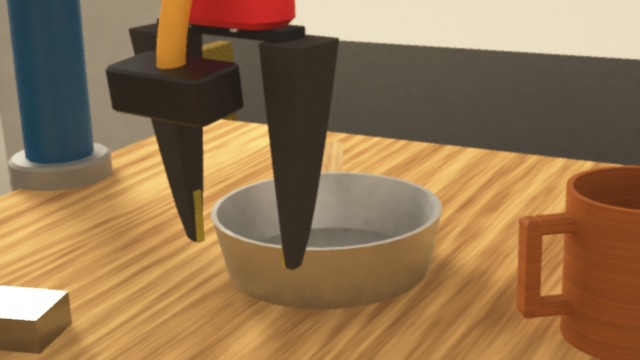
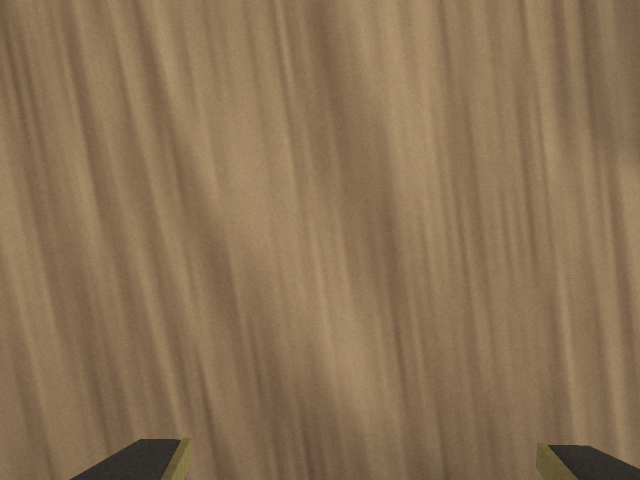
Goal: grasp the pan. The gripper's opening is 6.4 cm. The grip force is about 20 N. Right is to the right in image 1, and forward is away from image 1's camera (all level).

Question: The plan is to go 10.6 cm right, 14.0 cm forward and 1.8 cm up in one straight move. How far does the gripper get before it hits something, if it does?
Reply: All the way
